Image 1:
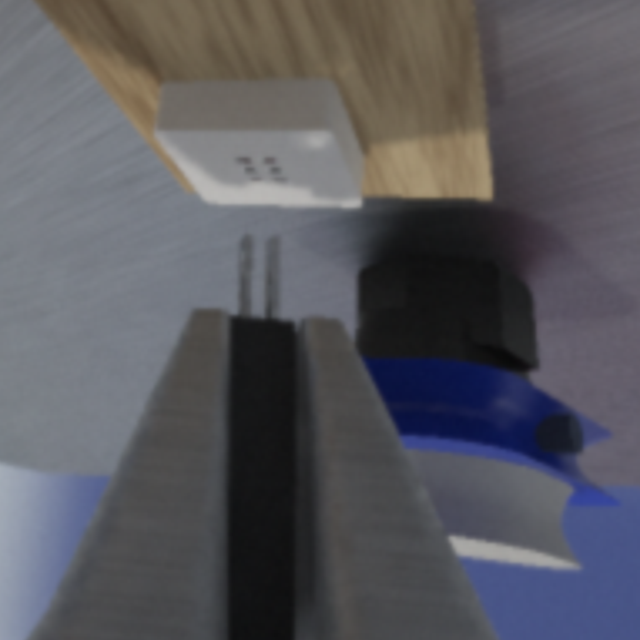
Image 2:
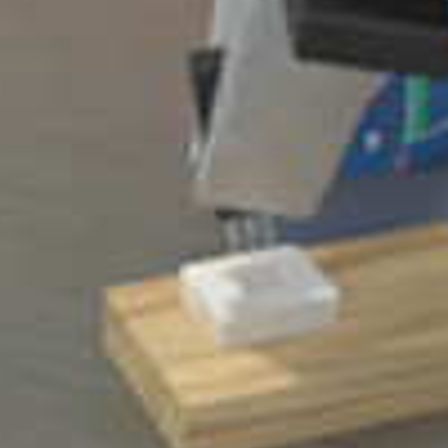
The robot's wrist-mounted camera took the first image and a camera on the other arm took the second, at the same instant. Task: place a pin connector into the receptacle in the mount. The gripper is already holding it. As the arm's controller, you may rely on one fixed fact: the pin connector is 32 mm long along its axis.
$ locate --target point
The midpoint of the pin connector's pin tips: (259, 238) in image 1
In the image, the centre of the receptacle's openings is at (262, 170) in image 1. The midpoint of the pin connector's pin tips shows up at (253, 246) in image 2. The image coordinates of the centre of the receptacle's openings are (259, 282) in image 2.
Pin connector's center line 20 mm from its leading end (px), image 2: (232, 131)

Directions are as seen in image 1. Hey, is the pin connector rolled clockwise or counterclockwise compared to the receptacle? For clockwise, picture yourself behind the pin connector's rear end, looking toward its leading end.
Clockwise
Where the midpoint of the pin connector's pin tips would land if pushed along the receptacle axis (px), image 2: (251, 283)

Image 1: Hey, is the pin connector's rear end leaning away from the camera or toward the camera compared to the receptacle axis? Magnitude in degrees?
11 degrees away

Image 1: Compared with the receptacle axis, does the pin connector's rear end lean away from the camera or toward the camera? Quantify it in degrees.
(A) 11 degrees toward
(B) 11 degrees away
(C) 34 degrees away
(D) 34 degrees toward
B
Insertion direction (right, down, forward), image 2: [0.05, 0.79, 0.61]
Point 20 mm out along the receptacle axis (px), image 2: (264, 163)

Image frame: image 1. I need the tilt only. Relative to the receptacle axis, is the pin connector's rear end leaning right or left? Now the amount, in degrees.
3 degrees right

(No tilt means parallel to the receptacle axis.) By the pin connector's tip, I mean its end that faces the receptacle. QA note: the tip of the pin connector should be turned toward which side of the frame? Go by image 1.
Right
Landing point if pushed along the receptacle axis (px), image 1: (263, 175)

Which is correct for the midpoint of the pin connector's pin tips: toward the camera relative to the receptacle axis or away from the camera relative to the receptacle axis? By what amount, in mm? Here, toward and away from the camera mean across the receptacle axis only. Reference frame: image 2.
0.4 mm toward

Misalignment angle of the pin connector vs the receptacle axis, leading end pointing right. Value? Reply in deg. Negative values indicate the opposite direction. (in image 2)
+10
